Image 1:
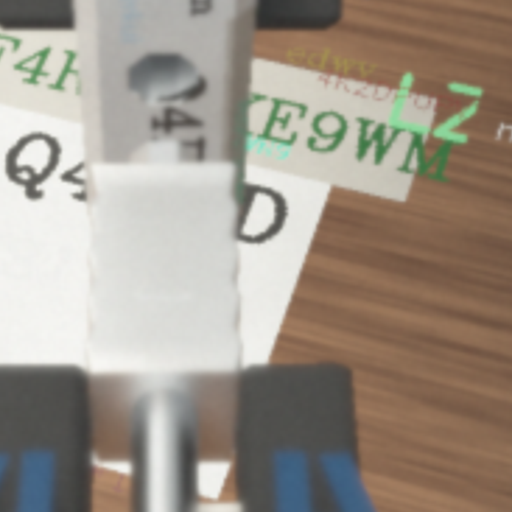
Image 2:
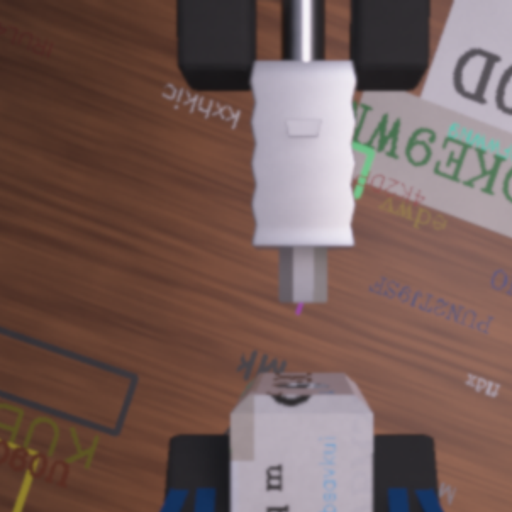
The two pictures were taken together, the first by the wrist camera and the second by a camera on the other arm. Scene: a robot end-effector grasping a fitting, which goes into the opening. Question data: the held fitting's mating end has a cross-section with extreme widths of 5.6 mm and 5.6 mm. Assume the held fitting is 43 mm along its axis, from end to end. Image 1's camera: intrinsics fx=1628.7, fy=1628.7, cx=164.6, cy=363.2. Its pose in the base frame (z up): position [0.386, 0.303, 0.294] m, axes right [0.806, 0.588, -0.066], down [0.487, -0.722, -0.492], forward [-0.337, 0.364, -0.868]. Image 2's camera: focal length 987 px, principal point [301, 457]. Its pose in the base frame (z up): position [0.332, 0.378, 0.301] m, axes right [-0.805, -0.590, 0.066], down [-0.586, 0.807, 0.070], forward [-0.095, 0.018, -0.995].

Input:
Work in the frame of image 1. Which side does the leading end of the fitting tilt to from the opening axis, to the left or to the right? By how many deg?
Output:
0°
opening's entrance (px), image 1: [163, 79]
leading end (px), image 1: [163, 162]
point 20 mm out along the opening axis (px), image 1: [163, 257]
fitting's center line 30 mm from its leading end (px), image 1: [164, 468]
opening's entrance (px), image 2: [303, 385]
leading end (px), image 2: [303, 302]
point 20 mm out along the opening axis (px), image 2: [303, 213]
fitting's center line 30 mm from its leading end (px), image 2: [303, 32]
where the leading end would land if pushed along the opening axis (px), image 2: [303, 385]
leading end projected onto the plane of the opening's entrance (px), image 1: [163, 79]
